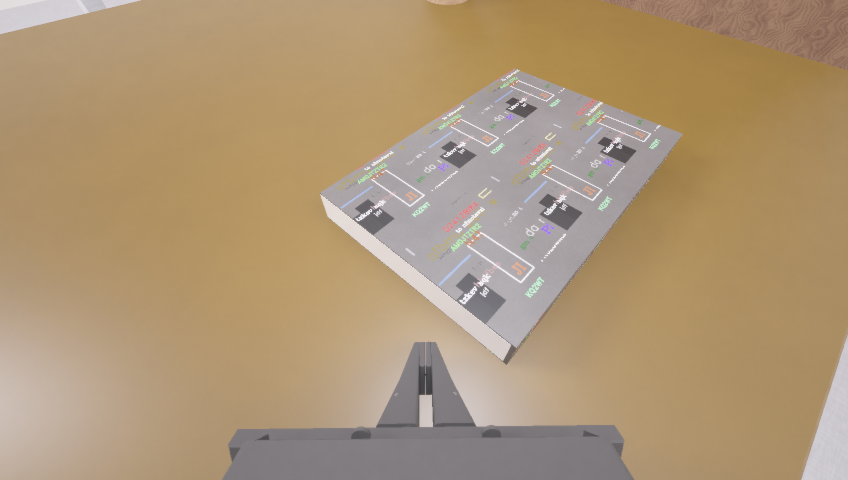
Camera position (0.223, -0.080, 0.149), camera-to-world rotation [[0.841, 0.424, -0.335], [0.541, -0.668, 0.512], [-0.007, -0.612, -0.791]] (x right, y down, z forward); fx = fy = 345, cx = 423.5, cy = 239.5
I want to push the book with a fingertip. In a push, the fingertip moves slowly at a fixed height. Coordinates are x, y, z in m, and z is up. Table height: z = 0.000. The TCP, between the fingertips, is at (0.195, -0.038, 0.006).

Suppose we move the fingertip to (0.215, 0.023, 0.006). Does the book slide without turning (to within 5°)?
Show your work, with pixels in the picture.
The push goes from (425, 355) to (525, 272).
In the picture, it goes mostly right.
The center of mass is at (511, 174). Projected to the push's height, it's at (510, 180).
The push's line passes below the center of mass.
Pushing right, below the center of mass, turns it counterclockwise.
Answer: No
